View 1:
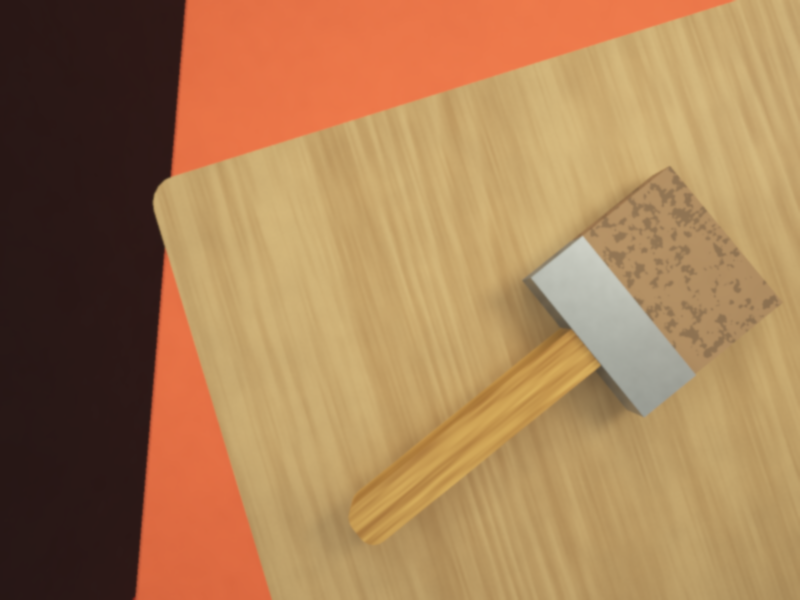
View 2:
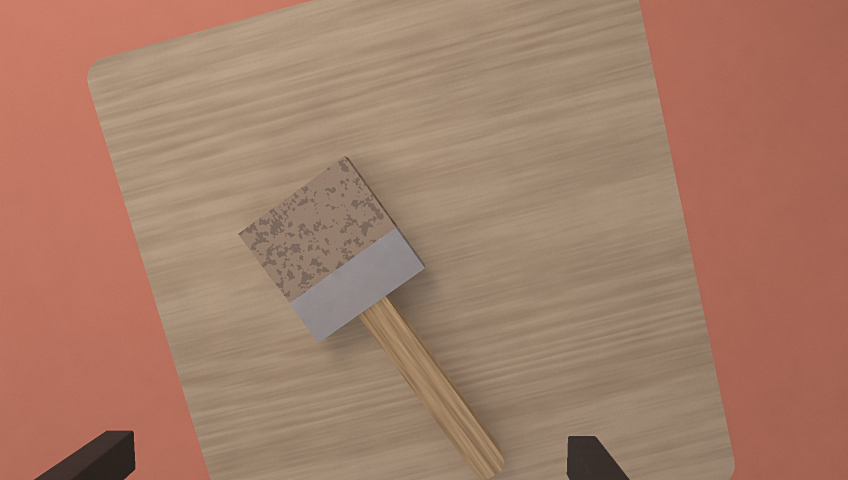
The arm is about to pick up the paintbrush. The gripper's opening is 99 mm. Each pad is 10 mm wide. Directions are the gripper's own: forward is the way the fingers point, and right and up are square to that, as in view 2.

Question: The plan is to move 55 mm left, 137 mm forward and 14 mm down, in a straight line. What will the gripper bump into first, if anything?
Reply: Nothing

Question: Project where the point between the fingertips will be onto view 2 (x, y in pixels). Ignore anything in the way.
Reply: [288, 335]
